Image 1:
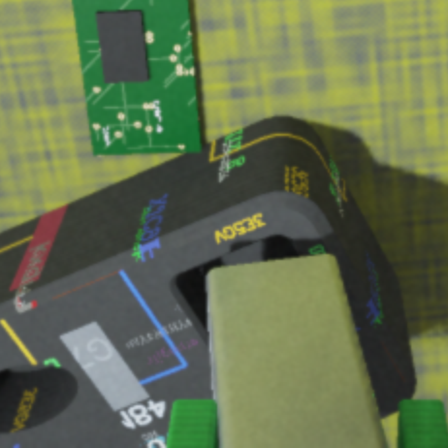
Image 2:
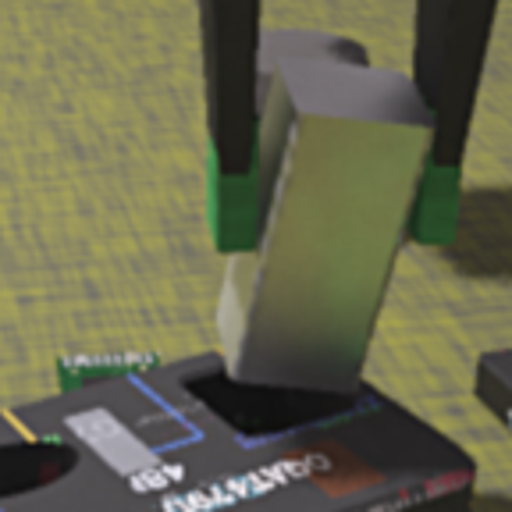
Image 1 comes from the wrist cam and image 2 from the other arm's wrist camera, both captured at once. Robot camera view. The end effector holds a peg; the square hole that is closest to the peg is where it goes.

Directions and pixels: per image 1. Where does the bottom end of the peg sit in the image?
(272, 309)
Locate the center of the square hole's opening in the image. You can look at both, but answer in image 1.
(255, 304)
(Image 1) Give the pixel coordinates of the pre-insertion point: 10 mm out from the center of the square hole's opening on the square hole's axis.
(253, 353)
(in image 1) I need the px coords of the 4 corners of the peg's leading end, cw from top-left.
(205, 269), (337, 252), (334, 347), (210, 364)
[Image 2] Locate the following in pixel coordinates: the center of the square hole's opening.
(268, 391)
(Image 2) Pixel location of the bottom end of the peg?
(285, 351)
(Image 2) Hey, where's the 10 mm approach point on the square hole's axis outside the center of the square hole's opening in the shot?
(271, 335)
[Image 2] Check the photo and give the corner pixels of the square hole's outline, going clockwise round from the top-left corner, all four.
(177, 379), (284, 348), (362, 403), (251, 438)
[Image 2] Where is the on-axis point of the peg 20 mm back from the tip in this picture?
(314, 242)
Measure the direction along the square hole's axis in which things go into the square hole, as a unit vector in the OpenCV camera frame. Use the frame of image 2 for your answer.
[0.02, 0.87, 0.49]
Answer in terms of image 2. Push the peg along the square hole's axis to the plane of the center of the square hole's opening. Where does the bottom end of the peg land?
(283, 379)
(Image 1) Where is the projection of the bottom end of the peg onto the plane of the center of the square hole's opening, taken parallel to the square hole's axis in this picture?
(273, 286)
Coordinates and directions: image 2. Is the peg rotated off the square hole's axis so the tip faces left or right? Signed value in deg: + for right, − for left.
-9.7
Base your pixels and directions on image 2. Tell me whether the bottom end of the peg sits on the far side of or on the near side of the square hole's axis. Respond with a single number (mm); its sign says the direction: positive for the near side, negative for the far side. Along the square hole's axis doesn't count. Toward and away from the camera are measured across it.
-4.1
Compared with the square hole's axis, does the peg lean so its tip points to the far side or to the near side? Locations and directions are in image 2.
far side
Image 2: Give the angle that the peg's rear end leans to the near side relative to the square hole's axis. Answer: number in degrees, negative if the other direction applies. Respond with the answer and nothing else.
+2.4
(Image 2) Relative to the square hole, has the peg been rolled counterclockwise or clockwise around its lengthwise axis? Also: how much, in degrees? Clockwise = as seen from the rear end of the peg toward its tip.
26.0° clockwise
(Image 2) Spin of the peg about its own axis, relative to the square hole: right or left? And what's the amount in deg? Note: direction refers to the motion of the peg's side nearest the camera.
26.0° left
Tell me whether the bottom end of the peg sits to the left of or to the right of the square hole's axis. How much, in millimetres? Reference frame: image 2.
2.2 mm right
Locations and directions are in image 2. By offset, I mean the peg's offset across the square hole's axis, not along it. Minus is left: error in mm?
2.2 mm
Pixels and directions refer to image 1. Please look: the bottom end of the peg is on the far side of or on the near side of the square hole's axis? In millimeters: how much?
3.8 mm to the near side
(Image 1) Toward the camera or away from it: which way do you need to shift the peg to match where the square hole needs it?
Away
